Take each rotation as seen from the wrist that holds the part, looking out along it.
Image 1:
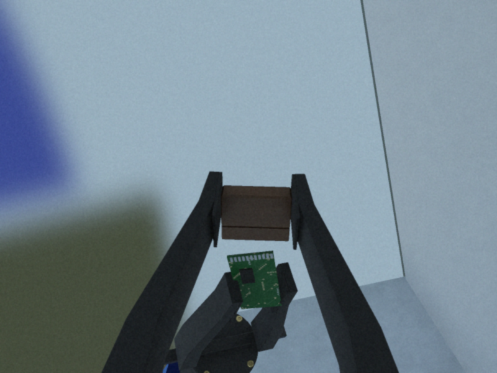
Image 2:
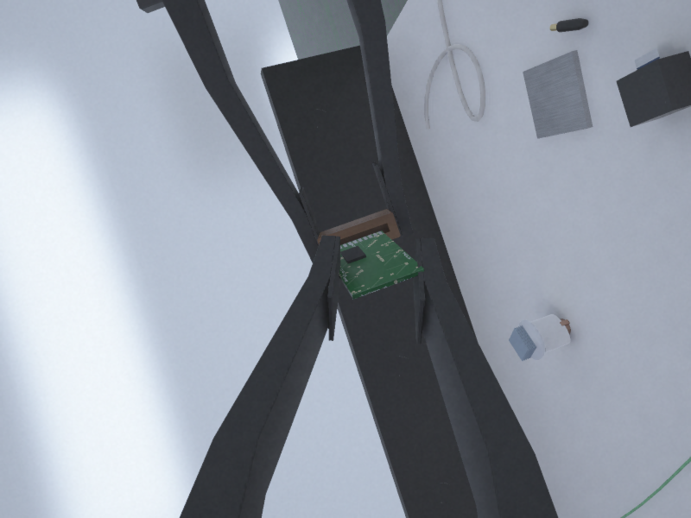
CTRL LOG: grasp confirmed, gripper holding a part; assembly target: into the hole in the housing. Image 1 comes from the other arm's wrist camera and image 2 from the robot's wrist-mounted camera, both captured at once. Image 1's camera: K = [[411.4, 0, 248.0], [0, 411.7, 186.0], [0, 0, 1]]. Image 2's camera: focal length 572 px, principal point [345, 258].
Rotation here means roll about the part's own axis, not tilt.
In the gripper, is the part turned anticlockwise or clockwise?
Anticlockwise
